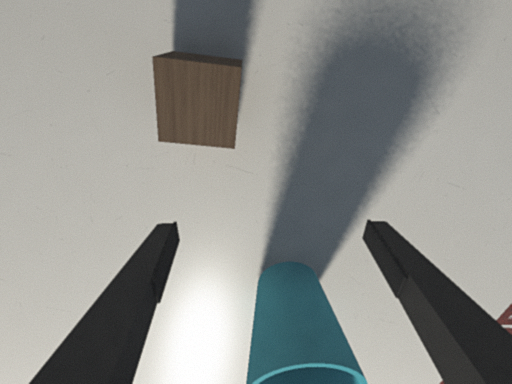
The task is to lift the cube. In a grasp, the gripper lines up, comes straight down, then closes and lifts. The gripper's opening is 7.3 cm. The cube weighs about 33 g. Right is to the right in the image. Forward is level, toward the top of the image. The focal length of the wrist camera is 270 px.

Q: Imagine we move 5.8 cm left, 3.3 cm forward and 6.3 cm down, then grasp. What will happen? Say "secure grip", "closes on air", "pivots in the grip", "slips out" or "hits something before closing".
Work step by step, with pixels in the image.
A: Open fingertips: (83, 106) and (224, 107)
Their height above the table: 2.1 cm
Way in: a finger hits the cube at (223, 105).
Answer: hits something before closing

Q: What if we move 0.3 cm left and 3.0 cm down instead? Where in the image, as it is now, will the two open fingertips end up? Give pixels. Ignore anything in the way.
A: (185, 191) and (334, 190)

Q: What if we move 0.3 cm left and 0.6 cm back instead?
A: (173, 243) and (354, 240)

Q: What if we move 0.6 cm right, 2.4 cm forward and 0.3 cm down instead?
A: (188, 170) and (392, 169)

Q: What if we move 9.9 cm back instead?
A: (203, 365) and (329, 361)
